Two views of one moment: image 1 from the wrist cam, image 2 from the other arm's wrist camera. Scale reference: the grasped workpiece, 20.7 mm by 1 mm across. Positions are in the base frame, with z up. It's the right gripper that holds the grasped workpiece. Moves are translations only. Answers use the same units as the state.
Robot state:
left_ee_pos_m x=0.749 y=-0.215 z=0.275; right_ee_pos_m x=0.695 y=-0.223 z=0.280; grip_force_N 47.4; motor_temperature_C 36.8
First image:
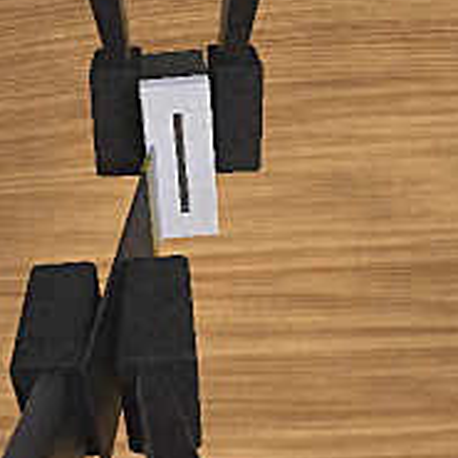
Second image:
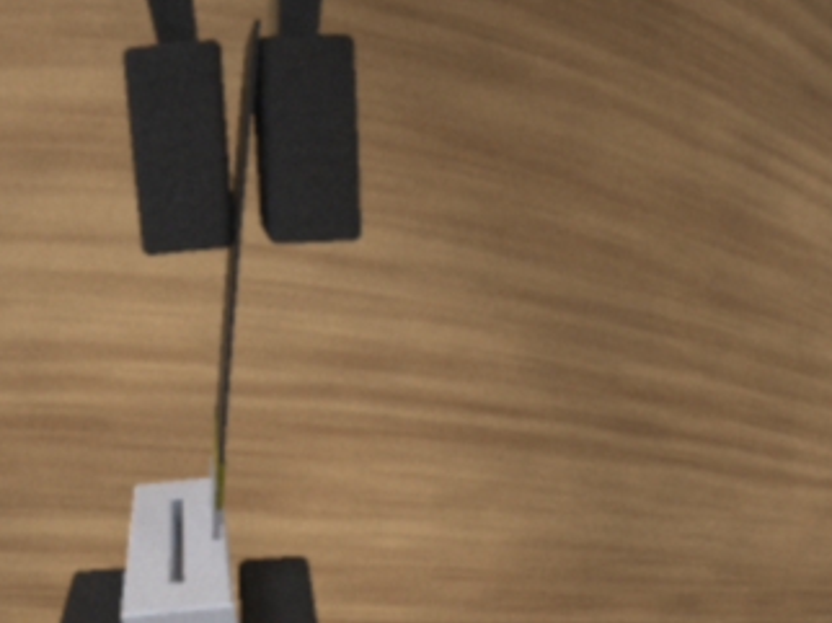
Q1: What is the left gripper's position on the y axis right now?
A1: -0.215 m
